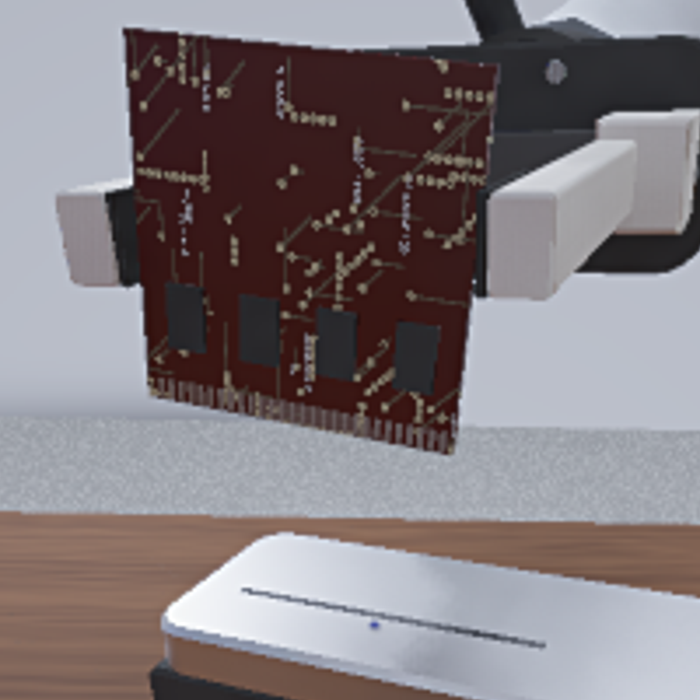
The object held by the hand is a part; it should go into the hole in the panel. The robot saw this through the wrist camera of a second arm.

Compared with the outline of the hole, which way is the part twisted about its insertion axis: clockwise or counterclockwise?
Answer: It's twisted counterclockwise.

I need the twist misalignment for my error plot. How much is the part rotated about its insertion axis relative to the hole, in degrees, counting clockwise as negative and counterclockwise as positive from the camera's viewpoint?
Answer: 6°

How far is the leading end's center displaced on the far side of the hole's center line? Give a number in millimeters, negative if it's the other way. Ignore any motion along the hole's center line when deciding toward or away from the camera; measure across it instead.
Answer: 22.2

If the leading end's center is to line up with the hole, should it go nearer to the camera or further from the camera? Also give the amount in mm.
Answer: Nearer, 22.2 mm

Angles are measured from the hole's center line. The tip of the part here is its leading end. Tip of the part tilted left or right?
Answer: Left

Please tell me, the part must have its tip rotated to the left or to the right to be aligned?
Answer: To the right.
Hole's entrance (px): (383, 616)
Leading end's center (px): (296, 424)
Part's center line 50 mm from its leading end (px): (302, 98)

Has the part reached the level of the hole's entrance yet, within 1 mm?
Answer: No
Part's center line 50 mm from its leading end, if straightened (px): (265, 96)
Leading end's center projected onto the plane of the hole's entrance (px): (310, 566)
